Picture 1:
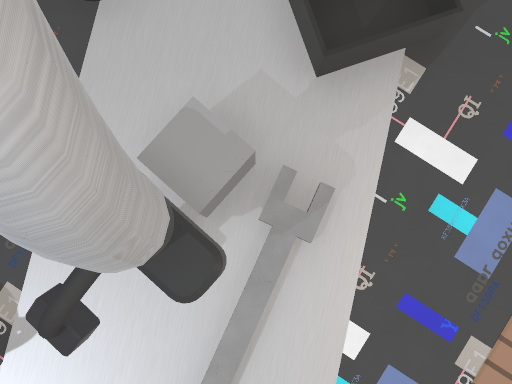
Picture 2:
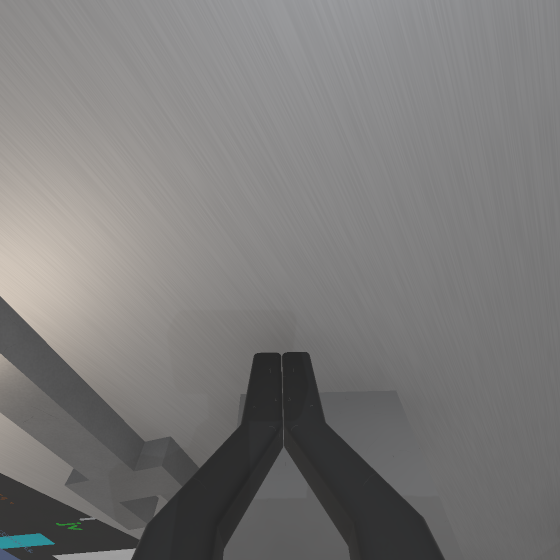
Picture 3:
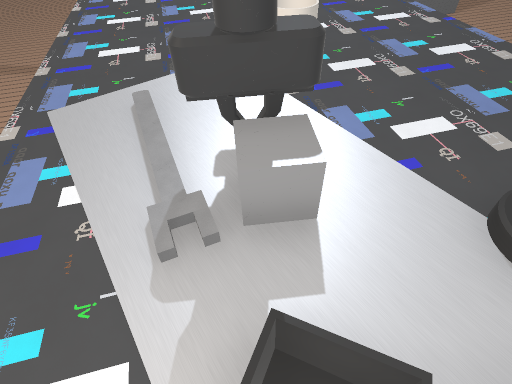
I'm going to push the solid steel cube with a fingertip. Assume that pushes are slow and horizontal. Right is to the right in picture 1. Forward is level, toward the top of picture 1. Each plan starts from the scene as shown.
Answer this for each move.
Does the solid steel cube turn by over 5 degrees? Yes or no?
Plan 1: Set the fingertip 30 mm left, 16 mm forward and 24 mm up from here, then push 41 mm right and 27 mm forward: No
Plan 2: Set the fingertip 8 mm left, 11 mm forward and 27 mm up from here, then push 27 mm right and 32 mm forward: No
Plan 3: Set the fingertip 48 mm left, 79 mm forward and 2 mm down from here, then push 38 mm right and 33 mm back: Yes
